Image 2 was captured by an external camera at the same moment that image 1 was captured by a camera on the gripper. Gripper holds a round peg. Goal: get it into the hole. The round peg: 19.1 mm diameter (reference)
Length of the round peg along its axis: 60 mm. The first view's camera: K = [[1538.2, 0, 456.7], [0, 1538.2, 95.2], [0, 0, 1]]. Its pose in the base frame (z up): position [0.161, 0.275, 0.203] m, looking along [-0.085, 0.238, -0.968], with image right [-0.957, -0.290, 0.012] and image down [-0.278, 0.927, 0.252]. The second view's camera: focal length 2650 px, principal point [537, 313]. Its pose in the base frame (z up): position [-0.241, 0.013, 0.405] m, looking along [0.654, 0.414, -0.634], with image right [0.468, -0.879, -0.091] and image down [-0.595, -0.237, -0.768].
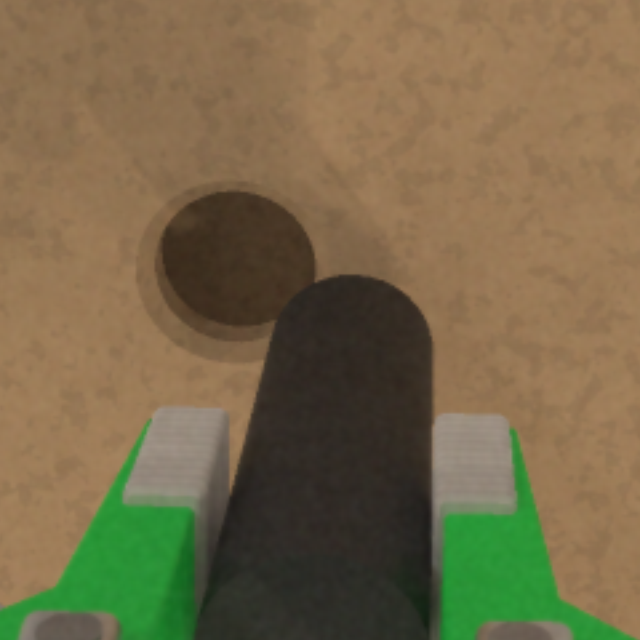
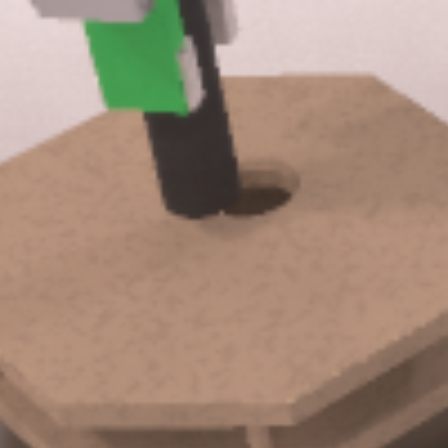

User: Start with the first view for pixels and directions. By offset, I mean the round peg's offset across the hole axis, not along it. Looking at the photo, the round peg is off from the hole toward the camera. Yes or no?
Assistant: No
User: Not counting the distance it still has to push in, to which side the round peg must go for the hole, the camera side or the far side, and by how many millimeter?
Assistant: To the camera side, 3 mm.
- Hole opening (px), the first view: [233, 273]
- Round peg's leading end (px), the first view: [351, 350]
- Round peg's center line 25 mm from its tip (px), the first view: [338, 452]
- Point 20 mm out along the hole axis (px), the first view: [209, 340]
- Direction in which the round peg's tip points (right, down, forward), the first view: [-0.01, -0.25, 0.97]
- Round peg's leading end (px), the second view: [202, 194]
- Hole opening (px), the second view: [251, 187]
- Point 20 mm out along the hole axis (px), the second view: [237, 120]
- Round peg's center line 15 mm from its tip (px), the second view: [191, 143]
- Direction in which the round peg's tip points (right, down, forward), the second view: [0.09, 0.77, 0.63]
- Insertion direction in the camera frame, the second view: [0.09, 0.77, 0.63]
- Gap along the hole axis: 9 mm
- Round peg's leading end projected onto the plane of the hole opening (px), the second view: [209, 223]
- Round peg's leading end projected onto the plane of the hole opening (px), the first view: [355, 321]
